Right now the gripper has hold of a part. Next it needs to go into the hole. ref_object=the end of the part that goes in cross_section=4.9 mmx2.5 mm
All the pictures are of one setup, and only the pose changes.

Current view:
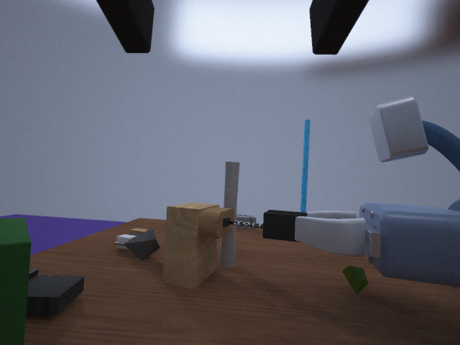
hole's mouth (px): (228, 222)
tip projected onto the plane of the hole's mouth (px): (229, 222)

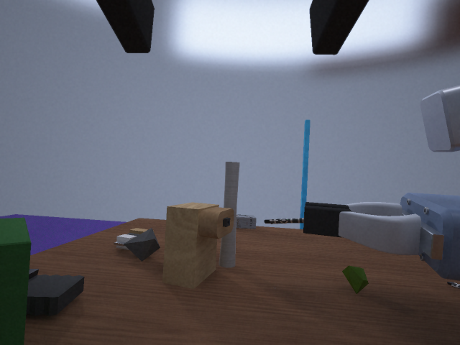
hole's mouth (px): (228, 222)
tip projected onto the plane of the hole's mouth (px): (228, 218)

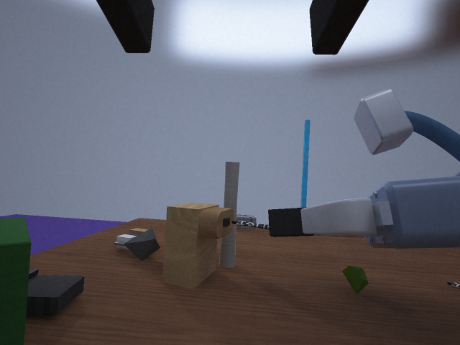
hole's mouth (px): (228, 222)
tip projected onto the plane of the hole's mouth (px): (226, 221)

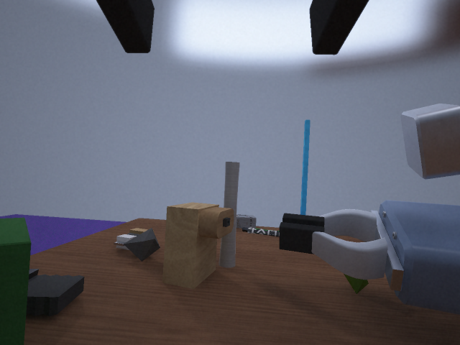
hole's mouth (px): (228, 222)
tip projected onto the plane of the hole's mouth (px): (227, 227)

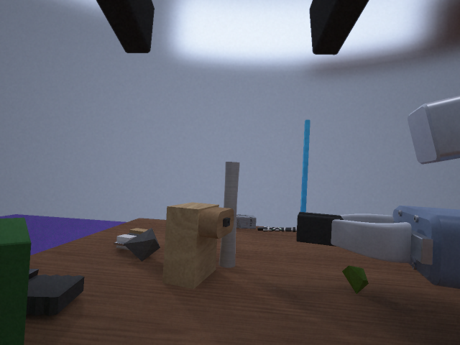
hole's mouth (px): (228, 222)
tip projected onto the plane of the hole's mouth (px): (227, 225)

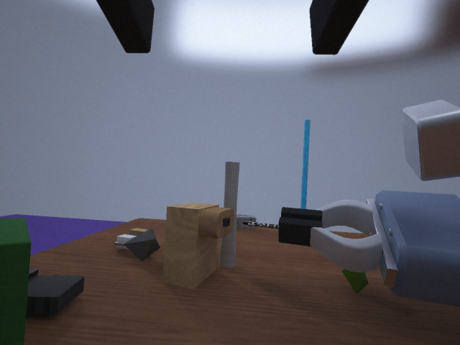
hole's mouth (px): (228, 222)
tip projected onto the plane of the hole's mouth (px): (231, 221)

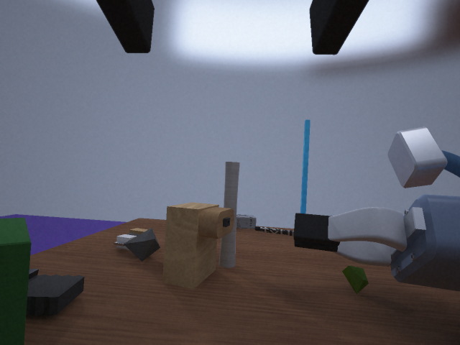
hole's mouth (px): (228, 222)
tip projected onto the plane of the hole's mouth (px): (228, 225)

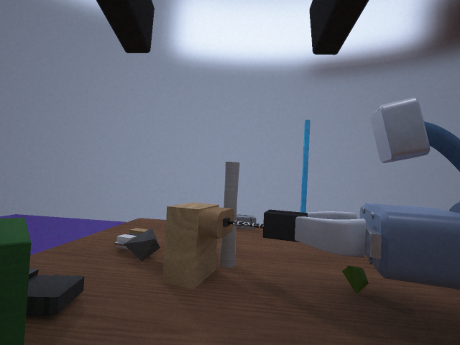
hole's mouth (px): (228, 222)
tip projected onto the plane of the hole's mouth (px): (228, 222)
